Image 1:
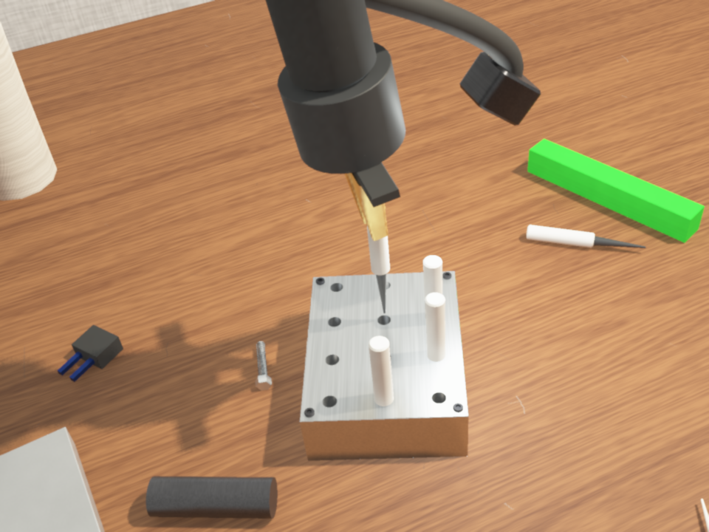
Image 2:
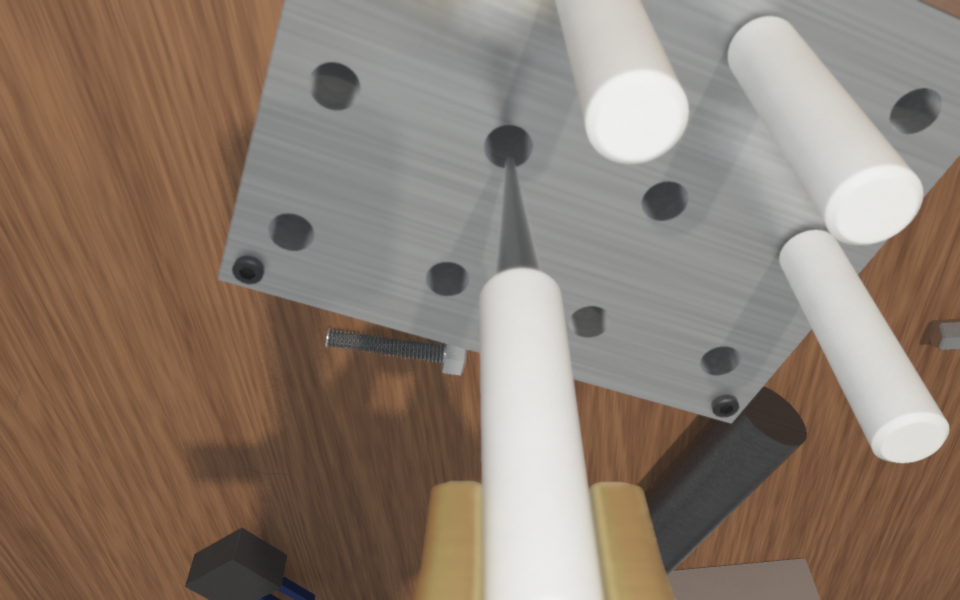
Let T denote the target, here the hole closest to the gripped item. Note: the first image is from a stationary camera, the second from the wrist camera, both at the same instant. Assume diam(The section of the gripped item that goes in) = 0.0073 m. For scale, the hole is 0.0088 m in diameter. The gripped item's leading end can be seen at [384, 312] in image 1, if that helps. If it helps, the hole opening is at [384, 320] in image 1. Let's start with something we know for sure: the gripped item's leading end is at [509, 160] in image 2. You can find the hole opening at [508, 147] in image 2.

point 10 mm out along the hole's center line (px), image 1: [383, 309]
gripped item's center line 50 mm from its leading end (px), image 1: [379, 254]
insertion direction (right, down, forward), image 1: [0.08, 0.73, 0.68]
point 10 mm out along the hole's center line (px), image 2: [510, 175]
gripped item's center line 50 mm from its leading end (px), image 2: [525, 359]
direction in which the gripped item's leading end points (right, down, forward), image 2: [-0.01, -0.63, 0.78]
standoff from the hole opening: 6.3 mm
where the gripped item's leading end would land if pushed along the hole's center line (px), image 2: [508, 143]
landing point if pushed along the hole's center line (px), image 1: [385, 319]
